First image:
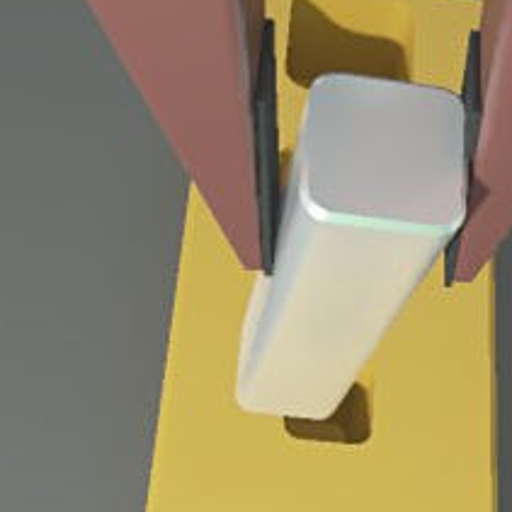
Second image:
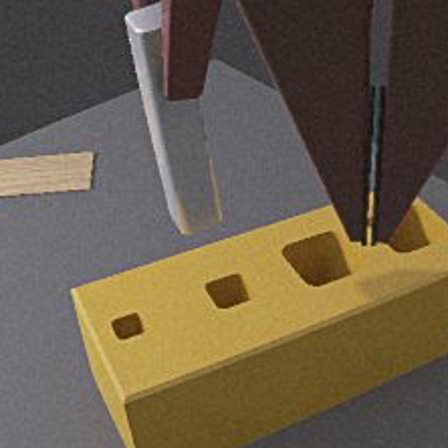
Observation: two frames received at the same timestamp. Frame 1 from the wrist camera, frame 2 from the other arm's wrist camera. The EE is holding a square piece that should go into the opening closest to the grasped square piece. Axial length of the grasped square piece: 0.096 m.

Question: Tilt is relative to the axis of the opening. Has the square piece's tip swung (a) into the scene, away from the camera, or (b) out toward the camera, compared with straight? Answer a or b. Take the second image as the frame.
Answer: a
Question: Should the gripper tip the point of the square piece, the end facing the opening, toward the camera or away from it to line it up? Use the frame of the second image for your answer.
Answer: Toward the camera
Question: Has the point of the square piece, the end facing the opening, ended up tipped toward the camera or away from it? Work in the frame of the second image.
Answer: Away from it
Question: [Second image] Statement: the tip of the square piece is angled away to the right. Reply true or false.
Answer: true
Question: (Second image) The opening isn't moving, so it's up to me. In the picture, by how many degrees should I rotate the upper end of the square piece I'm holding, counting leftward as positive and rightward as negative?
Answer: -6°
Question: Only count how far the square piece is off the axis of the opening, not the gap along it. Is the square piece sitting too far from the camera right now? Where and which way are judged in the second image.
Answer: Yes
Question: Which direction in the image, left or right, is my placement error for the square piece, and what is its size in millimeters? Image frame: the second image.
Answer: Left, 13 mm
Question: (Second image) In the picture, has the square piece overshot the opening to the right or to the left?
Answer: It has overshot to the left.
